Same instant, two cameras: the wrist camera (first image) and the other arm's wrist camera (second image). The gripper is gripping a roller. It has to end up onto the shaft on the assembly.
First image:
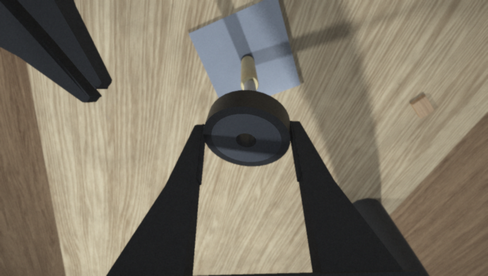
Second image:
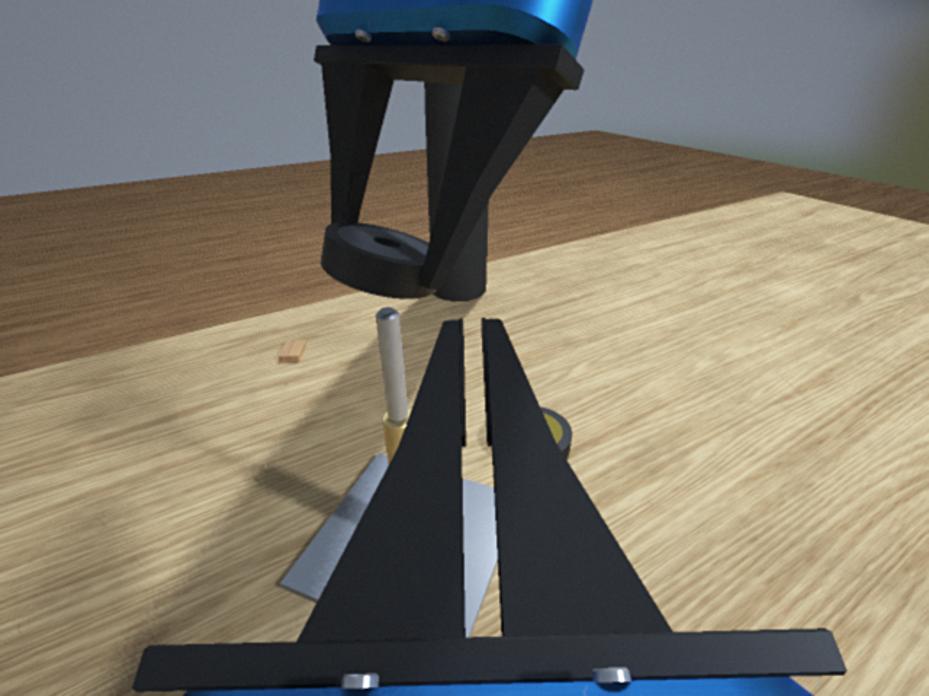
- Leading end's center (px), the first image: x=248, y=122
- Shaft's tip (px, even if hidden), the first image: x=252, y=114
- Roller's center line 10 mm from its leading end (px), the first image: x=246, y=136
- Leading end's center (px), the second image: x=379, y=275
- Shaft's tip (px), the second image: x=386, y=310
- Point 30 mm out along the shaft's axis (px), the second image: x=378, y=235
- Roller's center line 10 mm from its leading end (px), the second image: x=385, y=249
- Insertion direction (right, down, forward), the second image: [0.01, 0.84, 0.54]
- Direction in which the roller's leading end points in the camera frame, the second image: [-0.27, 0.86, 0.42]
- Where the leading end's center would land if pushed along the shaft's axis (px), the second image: x=384, y=315
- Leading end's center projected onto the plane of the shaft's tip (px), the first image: x=248, y=109
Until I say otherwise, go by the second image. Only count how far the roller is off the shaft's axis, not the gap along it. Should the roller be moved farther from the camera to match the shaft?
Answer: Yes
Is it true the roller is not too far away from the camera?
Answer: Yes
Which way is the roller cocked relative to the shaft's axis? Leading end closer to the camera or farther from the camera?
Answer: Closer
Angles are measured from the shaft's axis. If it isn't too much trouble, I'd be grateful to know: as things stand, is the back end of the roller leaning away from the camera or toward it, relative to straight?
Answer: Away
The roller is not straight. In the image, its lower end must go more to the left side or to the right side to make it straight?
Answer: right
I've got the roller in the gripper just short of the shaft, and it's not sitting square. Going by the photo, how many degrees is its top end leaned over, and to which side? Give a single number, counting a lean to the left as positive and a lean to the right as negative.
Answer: -17°
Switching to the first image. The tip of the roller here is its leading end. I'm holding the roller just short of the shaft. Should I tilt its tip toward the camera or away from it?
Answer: Away from the camera.
